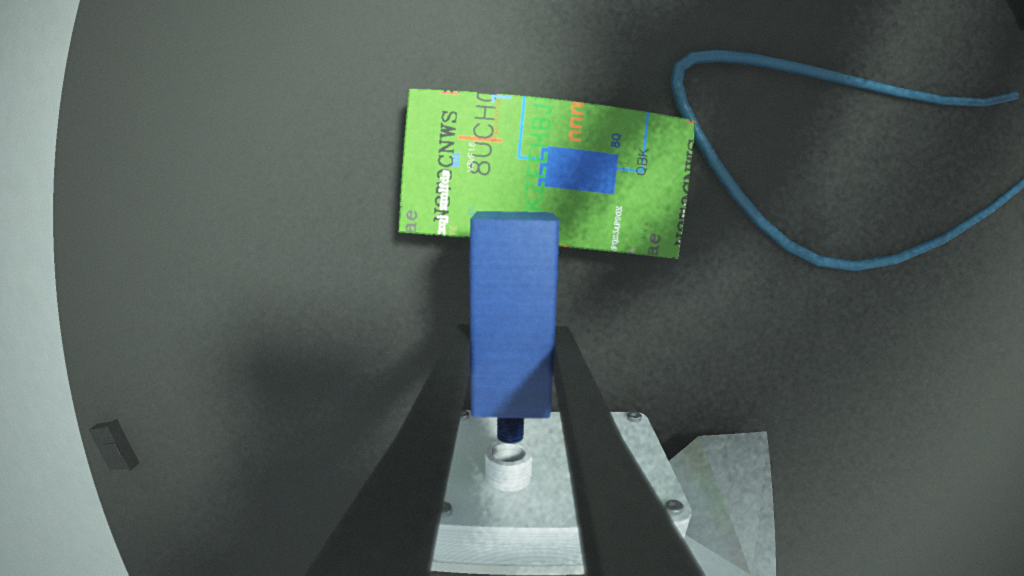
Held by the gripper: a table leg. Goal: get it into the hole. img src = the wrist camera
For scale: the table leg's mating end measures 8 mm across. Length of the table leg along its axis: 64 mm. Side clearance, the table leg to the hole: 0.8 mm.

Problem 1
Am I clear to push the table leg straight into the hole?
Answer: Yes. It's lined up and straight, so guide it straight in.
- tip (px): x=510, y=437
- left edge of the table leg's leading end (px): x=497, y=437
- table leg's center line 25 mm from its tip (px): x=511, y=359
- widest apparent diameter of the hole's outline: 32 px
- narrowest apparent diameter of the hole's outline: 18 px
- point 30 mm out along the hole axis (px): x=511, y=360
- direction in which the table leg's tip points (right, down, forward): [-0.02, 0.97, 0.25]
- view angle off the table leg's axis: 57°
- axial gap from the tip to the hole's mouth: 5.5 mm
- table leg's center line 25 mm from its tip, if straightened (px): x=512, y=359
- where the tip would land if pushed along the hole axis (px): x=509, y=452
